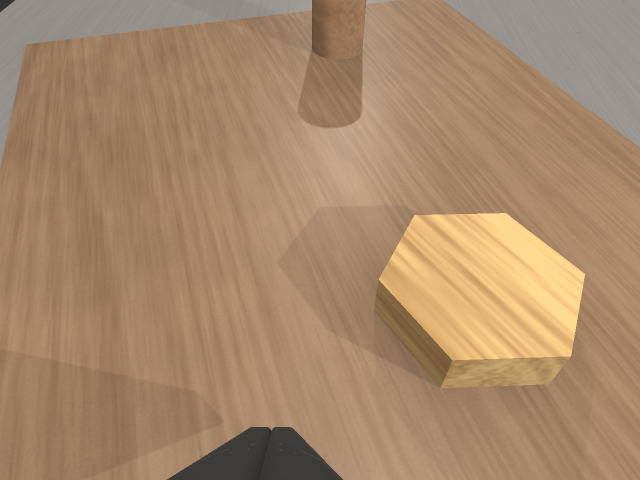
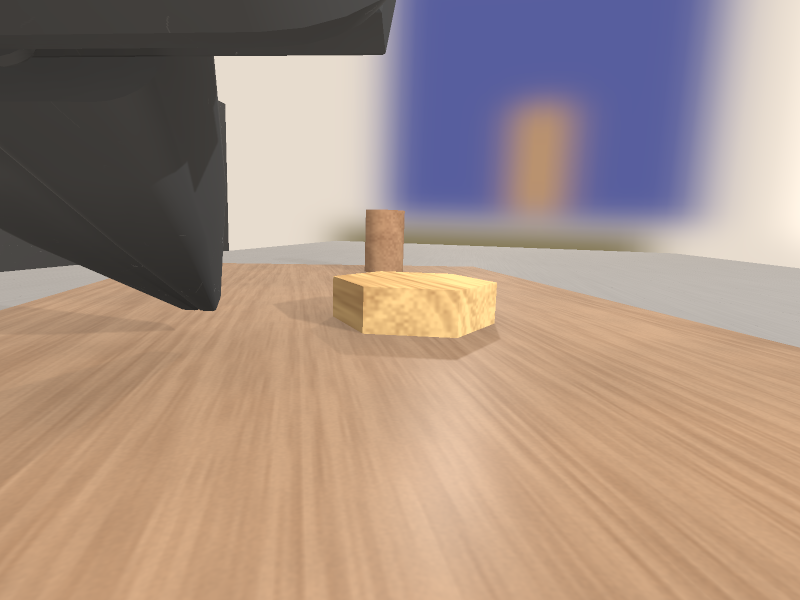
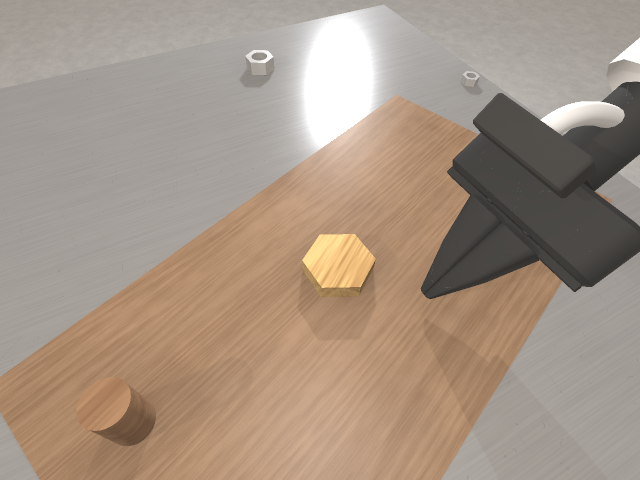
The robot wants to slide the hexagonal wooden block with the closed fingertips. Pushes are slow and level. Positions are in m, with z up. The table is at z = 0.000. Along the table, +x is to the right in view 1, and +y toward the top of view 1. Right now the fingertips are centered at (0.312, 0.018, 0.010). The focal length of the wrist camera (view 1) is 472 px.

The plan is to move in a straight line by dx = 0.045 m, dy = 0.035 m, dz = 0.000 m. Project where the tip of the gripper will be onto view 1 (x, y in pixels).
(437, 313)

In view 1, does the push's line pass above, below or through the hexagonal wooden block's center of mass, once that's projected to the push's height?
Through it

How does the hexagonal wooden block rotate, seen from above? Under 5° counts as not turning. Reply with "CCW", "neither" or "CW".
neither
